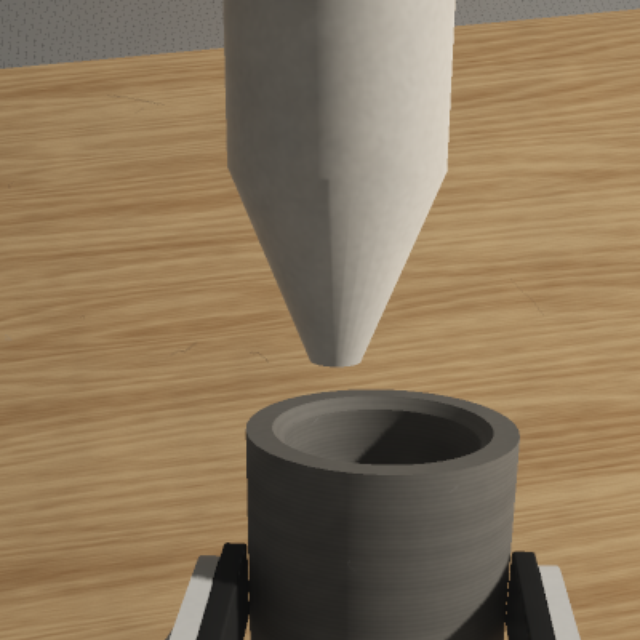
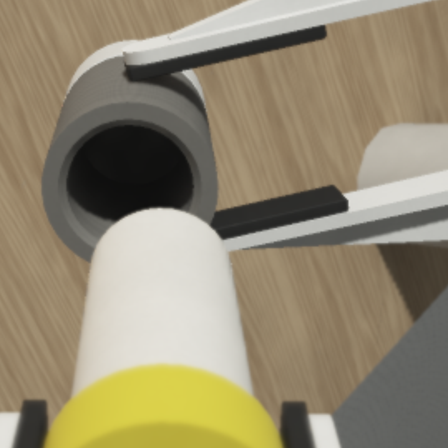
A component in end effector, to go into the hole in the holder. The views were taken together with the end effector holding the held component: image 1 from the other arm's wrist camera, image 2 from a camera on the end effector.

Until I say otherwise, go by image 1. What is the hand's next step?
Shift the component 0.50 cm to the right and 0.38 cm away from the viewer. Then slide it straight in.
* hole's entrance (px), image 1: [383, 427]
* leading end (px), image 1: [335, 360]
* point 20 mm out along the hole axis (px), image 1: [388, 231]
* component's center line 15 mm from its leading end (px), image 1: [337, 202]
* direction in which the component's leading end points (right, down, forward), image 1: [-0.03, 0.93, 0.37]
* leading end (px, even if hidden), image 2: [160, 231]
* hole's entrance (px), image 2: [129, 190]
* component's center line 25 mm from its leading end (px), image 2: [161, 296]
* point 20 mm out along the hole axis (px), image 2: [127, 234]
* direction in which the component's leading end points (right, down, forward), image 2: [-0.01, -0.44, 0.90]
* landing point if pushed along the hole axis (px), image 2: [160, 214]
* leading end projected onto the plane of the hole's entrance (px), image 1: [334, 437]
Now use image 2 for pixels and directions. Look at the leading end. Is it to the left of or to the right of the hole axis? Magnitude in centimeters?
0.49 cm right
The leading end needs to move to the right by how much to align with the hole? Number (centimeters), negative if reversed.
-0.49
